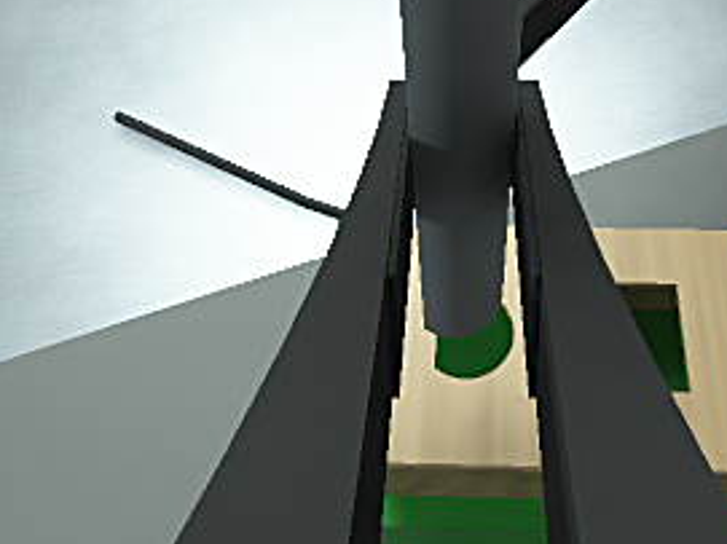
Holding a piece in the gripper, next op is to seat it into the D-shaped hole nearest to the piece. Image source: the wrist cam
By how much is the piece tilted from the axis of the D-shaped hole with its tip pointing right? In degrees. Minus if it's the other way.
-1.1
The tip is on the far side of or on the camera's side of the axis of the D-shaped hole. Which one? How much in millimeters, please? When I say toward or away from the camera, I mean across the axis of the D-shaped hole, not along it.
Camera's side, 5.8 mm
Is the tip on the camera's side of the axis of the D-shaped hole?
Yes
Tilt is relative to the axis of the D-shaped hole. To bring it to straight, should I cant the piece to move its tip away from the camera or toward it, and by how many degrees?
Tip toward the camera, 1.7°
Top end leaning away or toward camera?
toward
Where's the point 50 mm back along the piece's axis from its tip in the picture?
(449, 67)
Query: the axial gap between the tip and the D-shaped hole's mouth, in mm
25.2 mm
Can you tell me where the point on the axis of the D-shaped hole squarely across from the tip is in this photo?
(462, 253)
